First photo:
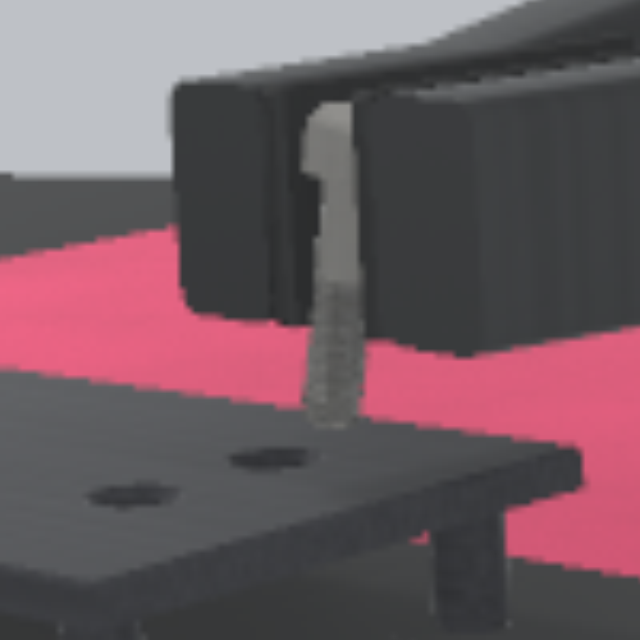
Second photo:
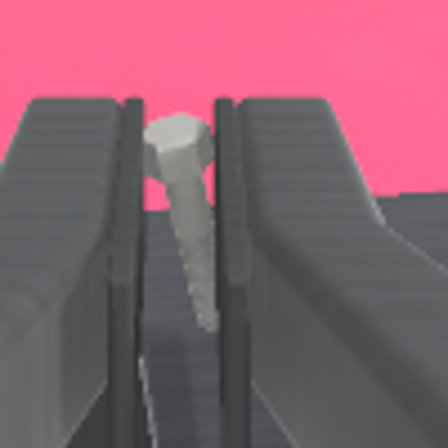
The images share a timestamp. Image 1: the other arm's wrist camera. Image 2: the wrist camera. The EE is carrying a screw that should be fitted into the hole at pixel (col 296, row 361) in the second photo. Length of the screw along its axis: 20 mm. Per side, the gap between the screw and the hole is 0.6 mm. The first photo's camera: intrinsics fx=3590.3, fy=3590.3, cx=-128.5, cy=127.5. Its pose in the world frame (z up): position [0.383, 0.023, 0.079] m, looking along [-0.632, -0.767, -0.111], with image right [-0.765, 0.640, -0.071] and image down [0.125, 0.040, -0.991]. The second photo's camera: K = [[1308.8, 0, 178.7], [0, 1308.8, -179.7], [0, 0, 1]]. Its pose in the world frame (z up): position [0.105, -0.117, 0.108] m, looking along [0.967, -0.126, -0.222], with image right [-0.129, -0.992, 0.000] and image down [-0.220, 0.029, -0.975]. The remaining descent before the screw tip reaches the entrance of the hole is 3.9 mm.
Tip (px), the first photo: (330,418)
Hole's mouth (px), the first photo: (274,458)
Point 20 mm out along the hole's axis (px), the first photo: (256,161)
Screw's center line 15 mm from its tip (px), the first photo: (353,196)
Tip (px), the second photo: (217,316)
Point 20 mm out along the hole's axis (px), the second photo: (300,172)
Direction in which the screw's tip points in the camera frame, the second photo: [0.22, 0.95, 0.23]
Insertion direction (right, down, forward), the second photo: [0.00, 0.98, 0.22]
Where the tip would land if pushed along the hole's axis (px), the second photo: (216,352)
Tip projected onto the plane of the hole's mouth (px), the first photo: (333,478)
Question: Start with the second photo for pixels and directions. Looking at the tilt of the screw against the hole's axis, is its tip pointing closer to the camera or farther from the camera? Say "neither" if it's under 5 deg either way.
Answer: neither
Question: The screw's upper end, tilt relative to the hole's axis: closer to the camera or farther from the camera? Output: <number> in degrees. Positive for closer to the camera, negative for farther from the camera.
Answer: +2
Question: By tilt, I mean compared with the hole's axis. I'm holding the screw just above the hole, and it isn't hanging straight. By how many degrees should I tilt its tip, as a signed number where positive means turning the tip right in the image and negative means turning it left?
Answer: -13°
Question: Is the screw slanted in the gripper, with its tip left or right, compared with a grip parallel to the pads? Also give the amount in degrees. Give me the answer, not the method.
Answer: Right, 13 deg
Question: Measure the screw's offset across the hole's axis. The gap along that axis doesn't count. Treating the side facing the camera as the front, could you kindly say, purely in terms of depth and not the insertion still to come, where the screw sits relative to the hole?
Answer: Behind it
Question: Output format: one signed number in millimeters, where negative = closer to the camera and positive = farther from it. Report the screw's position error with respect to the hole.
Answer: 0.8
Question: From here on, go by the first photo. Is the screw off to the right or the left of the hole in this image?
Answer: The right
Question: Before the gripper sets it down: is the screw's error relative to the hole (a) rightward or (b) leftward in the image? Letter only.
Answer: a
